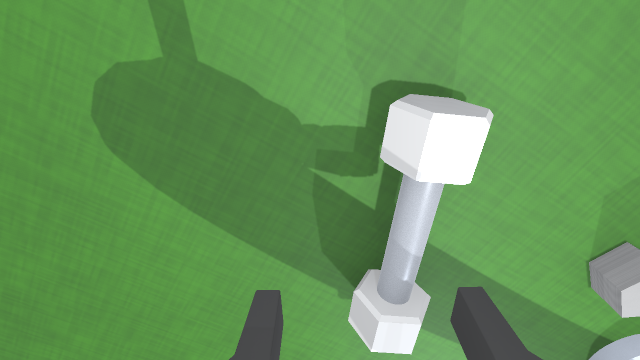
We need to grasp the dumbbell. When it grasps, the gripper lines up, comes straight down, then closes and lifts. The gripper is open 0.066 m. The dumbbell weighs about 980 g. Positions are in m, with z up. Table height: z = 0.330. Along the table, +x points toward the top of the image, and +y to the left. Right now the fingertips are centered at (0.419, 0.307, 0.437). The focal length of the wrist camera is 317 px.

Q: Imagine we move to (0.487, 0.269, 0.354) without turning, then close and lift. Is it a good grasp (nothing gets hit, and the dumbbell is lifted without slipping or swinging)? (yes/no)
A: no

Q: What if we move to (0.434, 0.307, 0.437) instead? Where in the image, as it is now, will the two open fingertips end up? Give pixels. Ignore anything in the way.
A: (280, 278) and (462, 275)

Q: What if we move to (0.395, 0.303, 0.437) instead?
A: (293, 349) and (451, 346)
